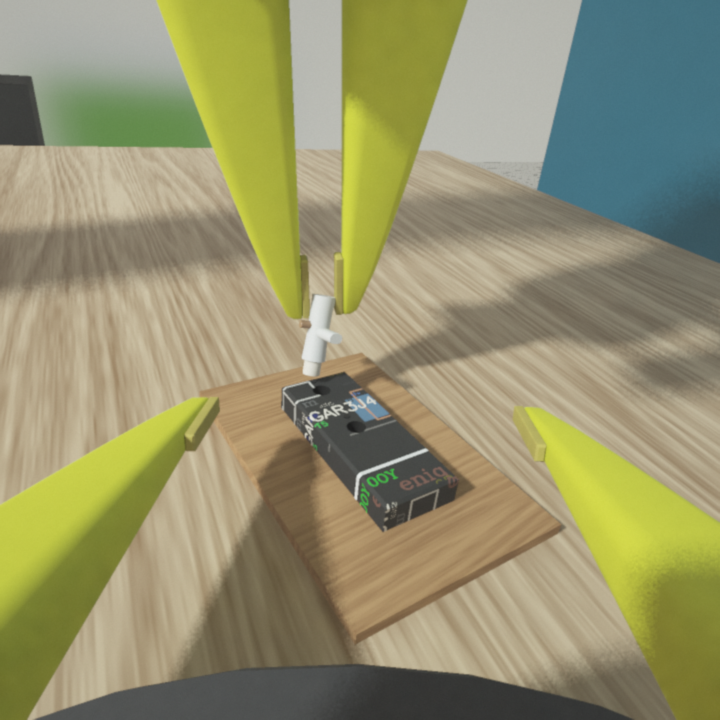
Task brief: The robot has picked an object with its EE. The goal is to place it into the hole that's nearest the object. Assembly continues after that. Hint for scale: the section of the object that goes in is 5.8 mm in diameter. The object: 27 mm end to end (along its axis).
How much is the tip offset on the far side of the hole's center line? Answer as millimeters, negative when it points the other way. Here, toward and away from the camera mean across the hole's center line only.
+4.6
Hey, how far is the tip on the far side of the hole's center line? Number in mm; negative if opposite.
+4.6
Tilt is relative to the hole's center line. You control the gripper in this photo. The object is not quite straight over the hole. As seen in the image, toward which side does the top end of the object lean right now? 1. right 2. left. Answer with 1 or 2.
1
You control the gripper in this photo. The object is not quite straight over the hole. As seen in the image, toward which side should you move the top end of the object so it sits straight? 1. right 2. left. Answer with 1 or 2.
2
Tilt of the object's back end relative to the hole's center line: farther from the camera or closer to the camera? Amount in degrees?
Farther, 20.1 degrees
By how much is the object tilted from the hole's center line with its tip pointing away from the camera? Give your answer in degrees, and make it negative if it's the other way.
-20.1
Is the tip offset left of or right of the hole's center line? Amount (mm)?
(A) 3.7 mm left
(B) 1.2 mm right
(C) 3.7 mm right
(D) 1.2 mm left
A
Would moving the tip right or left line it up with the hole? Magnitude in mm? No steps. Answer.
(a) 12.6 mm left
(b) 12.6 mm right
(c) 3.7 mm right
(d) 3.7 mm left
c
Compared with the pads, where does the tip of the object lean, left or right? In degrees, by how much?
Left, 14.8 degrees
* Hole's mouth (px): (321, 390)
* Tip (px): (311, 374)
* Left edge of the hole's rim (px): (312, 389)
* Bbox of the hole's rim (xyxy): [312, 385, 330, 395]
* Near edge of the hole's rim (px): (321, 395)
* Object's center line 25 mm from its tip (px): (323, 301)
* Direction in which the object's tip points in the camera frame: [-0.18, 0.97, 0.17]
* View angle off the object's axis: 78.0 degrees
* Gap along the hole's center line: 3.3 mm
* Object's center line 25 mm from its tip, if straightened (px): (314, 307)
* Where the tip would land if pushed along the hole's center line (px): (310, 382)
